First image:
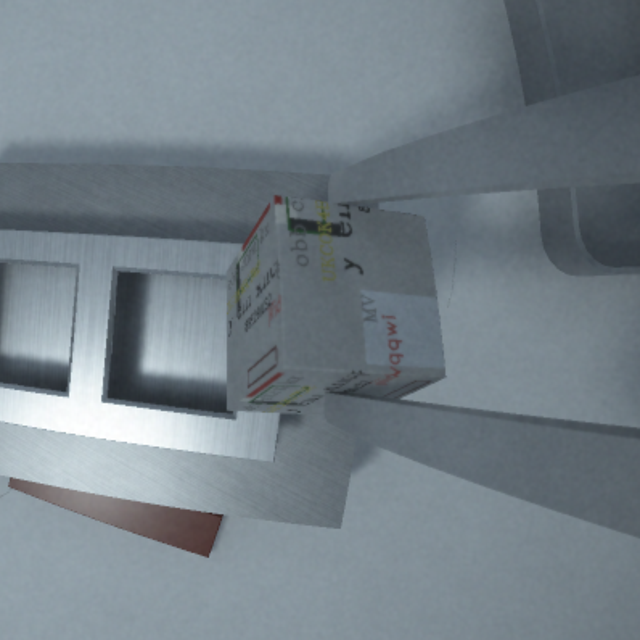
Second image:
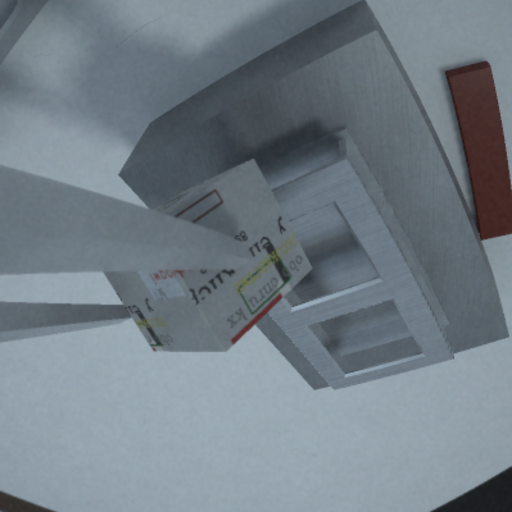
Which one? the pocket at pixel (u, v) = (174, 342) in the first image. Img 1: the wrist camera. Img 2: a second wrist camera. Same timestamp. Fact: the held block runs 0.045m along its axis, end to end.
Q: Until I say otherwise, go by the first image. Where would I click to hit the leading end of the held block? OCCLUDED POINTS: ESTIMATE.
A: [293, 344]
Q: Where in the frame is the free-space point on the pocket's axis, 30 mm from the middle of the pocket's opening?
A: [154, 349]
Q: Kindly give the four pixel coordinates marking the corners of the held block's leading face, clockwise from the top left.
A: [227, 274], [350, 286], [358, 414], [227, 409]
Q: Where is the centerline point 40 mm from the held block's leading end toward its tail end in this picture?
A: [353, 293]
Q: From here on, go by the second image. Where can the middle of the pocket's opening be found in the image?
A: [310, 262]
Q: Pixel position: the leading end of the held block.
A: [244, 226]
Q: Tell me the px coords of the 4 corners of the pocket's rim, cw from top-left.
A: [239, 244], [333, 205], [379, 280], [292, 309]
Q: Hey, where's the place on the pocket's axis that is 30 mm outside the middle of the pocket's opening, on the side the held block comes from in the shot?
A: [306, 317]
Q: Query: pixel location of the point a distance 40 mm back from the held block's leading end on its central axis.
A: [164, 288]
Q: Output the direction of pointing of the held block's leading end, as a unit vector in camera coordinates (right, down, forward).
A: [0.66, -0.54, 0.52]
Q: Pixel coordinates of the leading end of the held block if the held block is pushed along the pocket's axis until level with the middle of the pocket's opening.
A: [250, 198]
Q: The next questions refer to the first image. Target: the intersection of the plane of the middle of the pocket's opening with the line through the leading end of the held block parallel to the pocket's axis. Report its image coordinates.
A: [293, 340]
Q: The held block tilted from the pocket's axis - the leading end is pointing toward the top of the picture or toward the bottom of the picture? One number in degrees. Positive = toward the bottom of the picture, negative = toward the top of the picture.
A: 21
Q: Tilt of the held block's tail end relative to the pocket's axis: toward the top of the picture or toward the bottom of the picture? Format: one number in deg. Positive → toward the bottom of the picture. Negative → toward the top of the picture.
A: -21
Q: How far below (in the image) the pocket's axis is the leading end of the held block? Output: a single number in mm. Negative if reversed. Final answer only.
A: -1.1
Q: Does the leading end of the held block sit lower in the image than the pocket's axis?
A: No
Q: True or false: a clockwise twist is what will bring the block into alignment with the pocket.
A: True
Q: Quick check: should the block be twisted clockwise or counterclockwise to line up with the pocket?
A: clockwise
